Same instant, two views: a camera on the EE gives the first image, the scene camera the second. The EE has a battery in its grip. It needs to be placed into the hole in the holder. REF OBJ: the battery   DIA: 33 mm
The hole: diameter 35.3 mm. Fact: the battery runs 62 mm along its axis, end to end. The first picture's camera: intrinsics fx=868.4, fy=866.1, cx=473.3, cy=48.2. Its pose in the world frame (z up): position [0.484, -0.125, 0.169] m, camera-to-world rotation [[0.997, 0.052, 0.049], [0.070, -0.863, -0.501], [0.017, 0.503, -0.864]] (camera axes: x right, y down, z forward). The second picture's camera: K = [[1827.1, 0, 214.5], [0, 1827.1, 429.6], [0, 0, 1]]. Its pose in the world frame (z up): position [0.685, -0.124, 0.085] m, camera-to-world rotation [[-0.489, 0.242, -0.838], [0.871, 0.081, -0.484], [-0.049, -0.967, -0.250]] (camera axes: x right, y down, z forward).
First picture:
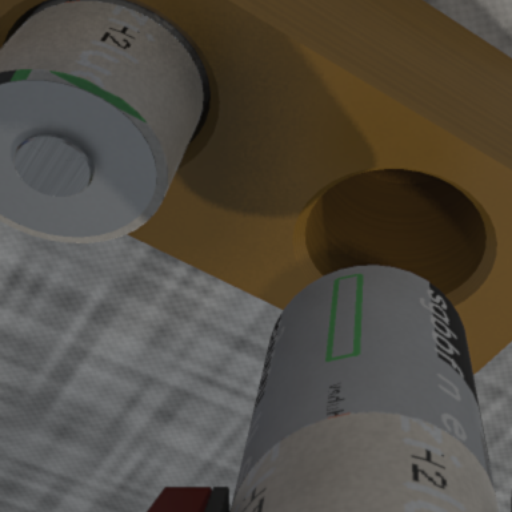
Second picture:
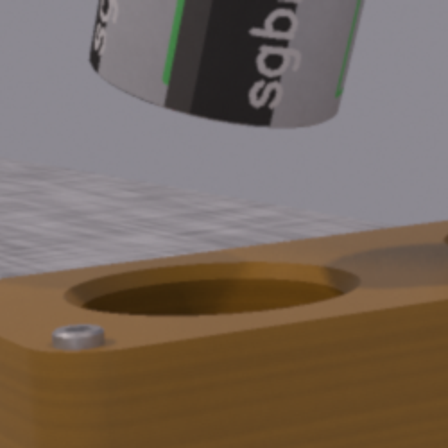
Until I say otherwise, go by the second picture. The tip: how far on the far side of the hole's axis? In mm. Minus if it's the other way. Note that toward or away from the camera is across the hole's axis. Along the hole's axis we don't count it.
2.3
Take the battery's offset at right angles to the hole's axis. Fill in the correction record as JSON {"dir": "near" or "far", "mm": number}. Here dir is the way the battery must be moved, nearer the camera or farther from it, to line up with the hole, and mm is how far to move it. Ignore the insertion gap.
{"dir": "near", "mm": 2.3}
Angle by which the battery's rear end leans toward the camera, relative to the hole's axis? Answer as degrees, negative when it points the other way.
13.0
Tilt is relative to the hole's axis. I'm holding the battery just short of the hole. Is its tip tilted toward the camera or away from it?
Away from the camera.
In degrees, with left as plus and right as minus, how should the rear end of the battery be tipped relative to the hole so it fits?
+14.1°
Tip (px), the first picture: [369, 356]
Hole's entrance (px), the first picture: [395, 247]
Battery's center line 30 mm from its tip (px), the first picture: [366, 479]
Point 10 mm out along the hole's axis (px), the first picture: [392, 286]
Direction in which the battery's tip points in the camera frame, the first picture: [-0.11, -0.20, 0.97]
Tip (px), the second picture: [214, 83]
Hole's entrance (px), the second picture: [212, 287]
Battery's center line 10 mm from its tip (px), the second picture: [229, 8]
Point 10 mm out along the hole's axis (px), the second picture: [208, 211]
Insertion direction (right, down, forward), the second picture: [0.05, 0.97, 0.25]
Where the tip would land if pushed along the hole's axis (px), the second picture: [223, 283]
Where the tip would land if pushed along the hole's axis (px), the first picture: [381, 246]
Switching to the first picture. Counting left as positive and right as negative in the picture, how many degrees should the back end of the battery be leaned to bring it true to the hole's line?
3.0°
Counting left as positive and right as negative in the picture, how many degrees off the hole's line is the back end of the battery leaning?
-3.0°
